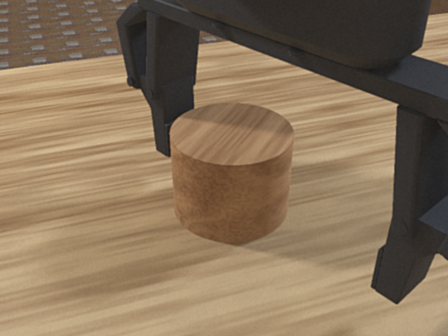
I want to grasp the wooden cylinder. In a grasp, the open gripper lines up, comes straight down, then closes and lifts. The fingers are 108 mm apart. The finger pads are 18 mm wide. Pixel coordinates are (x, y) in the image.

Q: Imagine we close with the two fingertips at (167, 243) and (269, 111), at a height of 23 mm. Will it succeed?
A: Yes
